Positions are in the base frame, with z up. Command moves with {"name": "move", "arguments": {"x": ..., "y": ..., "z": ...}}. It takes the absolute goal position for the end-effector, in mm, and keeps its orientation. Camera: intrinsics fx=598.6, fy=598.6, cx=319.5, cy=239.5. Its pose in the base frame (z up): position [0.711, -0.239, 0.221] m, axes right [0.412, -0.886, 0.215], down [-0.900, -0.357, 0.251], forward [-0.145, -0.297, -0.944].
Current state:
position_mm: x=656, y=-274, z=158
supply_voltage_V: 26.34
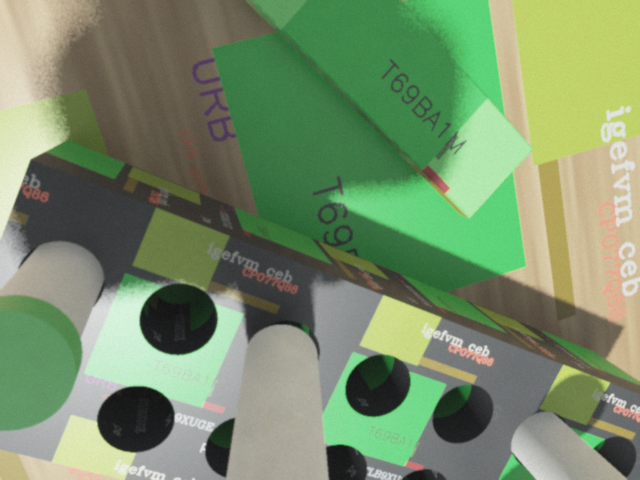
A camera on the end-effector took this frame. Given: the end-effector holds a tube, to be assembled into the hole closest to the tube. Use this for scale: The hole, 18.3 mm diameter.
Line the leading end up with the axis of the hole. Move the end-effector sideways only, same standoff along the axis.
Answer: {"name": "move", "arguments": {"x": 653, "y": -278, "z": 158}}
